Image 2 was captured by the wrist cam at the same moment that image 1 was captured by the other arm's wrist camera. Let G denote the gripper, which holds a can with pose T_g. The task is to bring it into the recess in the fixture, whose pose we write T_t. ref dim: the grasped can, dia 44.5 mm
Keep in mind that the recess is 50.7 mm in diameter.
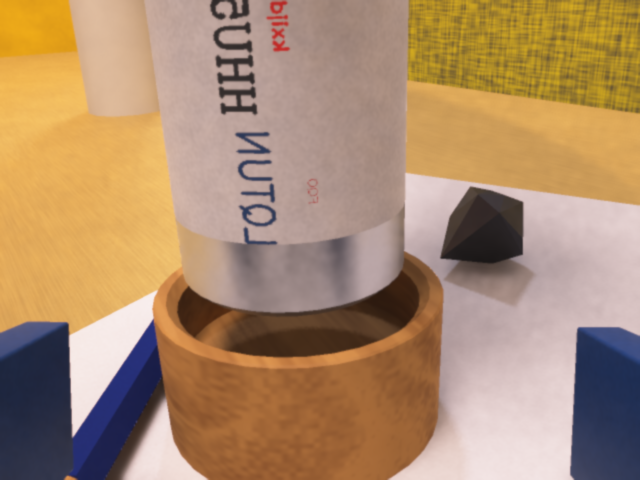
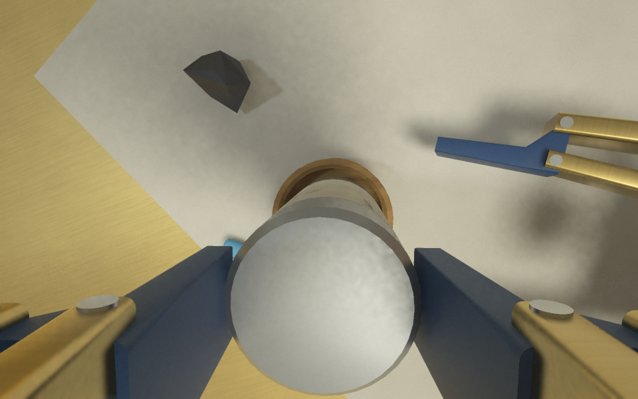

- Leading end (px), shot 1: x=294, y=267
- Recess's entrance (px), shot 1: x=298, y=285
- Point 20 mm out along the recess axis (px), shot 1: x=293, y=195
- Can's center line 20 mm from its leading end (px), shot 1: x=288, y=173
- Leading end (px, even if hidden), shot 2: x=334, y=223
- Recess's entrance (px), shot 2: x=331, y=219
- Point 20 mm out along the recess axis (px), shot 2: x=329, y=227
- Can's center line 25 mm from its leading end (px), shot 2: x=332, y=234
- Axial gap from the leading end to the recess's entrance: 5.1 mm
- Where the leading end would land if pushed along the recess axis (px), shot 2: x=334, y=221
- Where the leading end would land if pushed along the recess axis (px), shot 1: x=295, y=289
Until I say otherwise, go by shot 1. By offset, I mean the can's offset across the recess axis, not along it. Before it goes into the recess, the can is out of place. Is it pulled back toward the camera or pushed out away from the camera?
Pulled back
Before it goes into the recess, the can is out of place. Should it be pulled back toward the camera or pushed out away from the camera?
Pushed out
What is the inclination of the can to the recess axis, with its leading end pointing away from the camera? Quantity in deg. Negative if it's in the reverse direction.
0.7
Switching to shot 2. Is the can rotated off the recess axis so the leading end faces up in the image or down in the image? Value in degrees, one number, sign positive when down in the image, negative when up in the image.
-0.4
